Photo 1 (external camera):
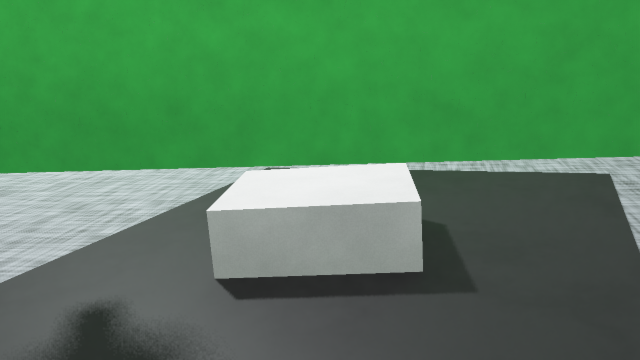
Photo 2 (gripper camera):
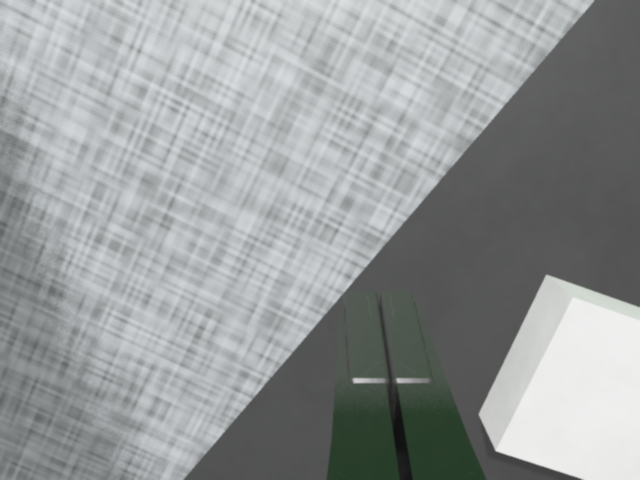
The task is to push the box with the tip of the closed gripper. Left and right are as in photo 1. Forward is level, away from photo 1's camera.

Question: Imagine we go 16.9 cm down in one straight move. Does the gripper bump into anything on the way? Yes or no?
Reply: No
